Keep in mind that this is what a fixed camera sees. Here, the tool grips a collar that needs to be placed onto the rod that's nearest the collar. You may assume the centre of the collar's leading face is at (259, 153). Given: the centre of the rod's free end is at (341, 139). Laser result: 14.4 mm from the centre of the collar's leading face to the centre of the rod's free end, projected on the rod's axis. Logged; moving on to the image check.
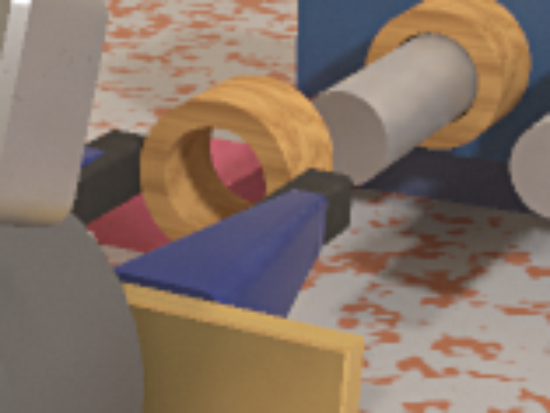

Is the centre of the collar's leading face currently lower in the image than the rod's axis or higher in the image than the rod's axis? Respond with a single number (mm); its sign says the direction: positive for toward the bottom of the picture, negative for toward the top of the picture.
-0.1
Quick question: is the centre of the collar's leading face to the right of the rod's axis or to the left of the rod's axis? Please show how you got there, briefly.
Leading end at (259, 153), rod at (341, 139)
Gap along the axis ≈ 14.4 mm
Pushed straight on, it lands at (292, 132)
Its miss has a component of 49.2 px to the left
Scale that way ≈ 5.28 px/mm
Offset = 49.2 / 5.28 = 9.3 mm
=> left
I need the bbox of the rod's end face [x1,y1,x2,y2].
[296, 91, 387, 186]
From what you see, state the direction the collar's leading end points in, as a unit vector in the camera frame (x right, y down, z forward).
[0.41, -0.21, 0.89]
